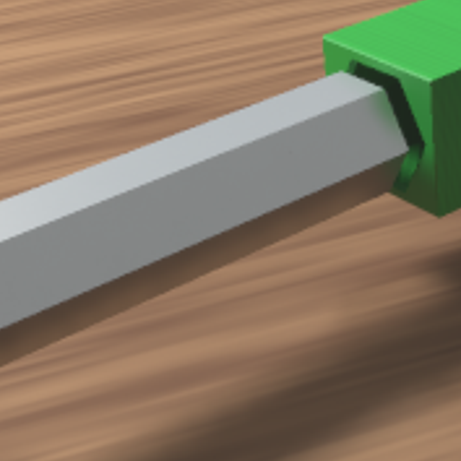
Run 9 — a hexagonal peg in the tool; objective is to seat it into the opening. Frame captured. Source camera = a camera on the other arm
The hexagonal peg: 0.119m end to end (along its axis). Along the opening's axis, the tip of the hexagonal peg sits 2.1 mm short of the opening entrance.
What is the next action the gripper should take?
It's lined up and straight, so slide it straight in.
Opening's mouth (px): [378, 125]
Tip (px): [370, 129]
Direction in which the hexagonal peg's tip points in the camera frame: [0.77, -0.31, 0.56]
